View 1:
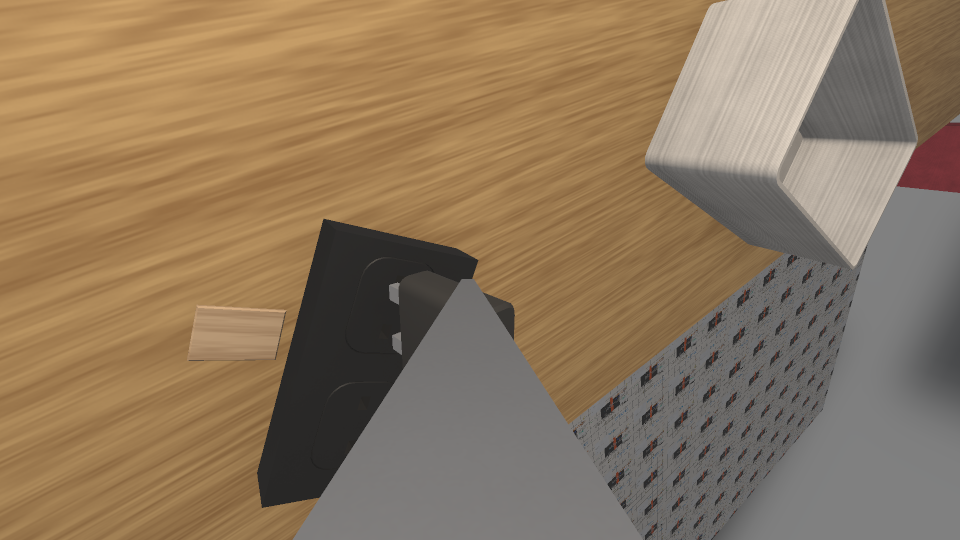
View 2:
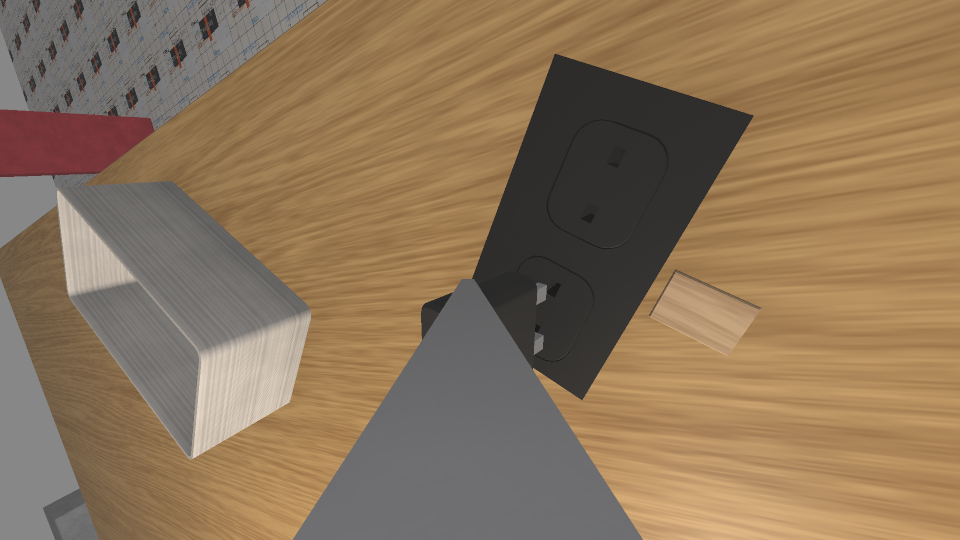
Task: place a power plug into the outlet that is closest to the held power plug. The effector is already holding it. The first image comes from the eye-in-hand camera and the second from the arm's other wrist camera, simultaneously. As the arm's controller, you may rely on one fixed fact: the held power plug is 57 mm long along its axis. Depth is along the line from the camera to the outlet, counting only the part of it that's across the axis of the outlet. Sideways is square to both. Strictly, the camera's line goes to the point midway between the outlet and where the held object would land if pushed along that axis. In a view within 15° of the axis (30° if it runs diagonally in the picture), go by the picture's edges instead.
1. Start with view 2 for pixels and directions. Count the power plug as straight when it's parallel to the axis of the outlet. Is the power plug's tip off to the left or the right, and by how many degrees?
The right, 11.5°
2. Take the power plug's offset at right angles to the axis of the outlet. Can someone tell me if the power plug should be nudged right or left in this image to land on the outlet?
It should be nudged left.
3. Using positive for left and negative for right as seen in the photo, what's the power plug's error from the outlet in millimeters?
-2 mm
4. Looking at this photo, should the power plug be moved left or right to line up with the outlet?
It should be moved left.
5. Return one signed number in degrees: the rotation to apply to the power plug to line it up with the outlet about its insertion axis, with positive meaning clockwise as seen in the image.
19.3
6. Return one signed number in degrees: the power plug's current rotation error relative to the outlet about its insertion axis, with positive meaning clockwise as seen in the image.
-19.3
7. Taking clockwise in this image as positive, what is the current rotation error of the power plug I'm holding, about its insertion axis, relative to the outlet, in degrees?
-19.3°
